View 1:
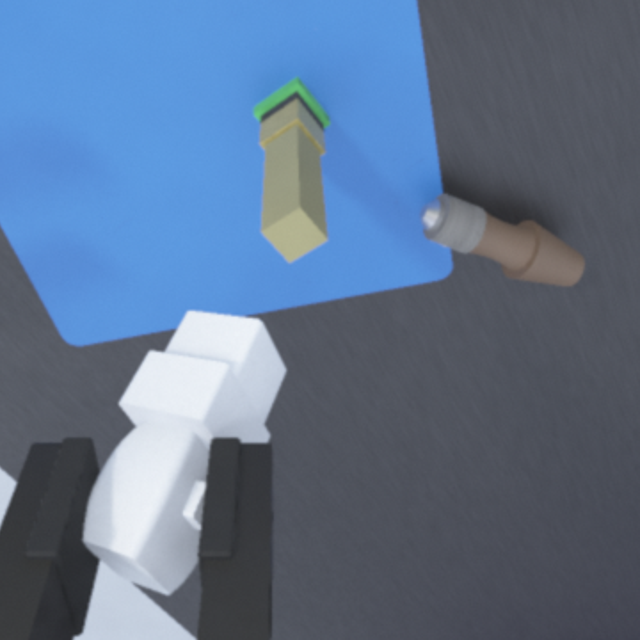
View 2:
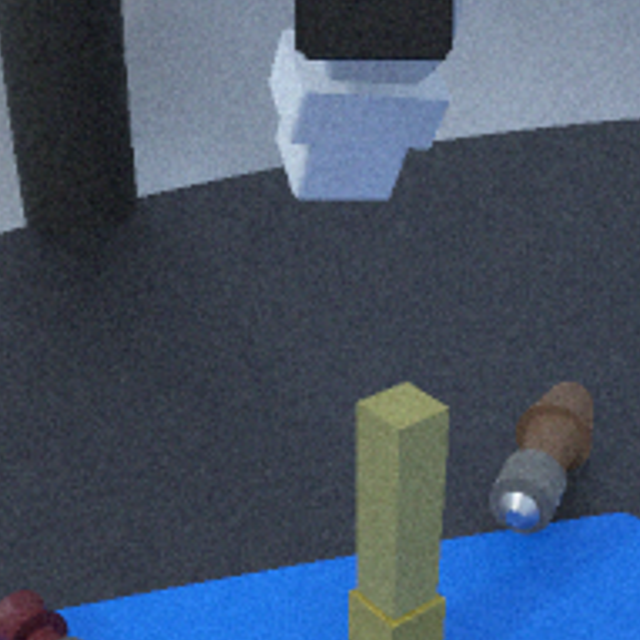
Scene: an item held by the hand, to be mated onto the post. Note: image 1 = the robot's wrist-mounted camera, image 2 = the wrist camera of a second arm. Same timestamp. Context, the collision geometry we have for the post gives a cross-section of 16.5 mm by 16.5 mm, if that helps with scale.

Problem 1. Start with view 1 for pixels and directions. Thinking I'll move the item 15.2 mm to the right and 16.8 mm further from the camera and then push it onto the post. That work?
Not yet. Tilt the item's rear end 20° to the right and 15° nearer to the camera, pivoting on its leading end. Twist it 21° anticlockwise, as seen from its rear end. Then make that move, and guide it straight on.
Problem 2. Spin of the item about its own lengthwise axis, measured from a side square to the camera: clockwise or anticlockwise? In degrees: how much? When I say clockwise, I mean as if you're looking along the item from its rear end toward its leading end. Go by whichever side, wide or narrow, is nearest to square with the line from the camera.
anticlockwise, 35°
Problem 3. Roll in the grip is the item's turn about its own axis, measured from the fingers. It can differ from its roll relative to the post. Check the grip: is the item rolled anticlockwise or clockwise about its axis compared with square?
anticlockwise
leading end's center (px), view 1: (237, 341)
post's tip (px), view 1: (294, 236)
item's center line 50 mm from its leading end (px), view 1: (132, 554)
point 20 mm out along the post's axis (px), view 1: (295, 272)
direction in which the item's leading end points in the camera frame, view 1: [0.35, -0.67, 0.65]
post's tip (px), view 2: (403, 404)
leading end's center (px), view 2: (332, 166)
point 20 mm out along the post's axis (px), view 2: (405, 335)
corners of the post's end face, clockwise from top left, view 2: (357, 401), (407, 381), (449, 408), (399, 429)
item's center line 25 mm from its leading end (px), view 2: (362, 73)
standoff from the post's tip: 68.9 mm
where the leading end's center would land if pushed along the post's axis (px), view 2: (335, 437)
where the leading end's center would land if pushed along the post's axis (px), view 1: (250, 192)
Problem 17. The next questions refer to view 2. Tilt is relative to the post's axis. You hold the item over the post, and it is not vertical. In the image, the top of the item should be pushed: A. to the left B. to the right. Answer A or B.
A
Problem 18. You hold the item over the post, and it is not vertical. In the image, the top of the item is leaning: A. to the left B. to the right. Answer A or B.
B
